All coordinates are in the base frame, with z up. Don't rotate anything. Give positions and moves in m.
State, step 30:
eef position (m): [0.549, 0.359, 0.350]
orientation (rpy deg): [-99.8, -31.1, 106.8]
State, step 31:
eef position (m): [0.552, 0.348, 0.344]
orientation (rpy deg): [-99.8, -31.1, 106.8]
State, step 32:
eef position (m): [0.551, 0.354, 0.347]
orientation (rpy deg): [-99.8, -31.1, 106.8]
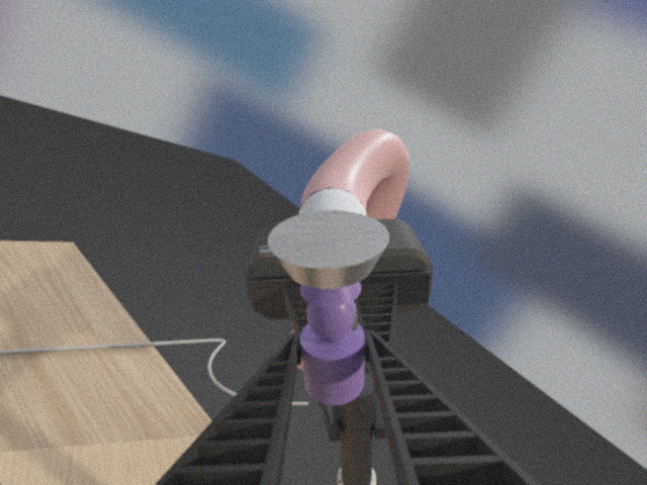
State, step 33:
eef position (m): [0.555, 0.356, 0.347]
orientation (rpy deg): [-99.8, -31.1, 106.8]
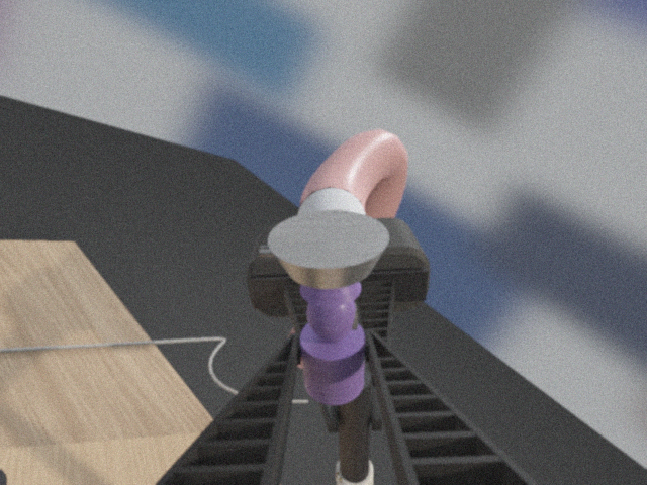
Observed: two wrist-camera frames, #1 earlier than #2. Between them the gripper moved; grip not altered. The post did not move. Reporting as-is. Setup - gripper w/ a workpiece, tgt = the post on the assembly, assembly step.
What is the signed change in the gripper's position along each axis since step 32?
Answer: [0.004, 0.002, 0.000]
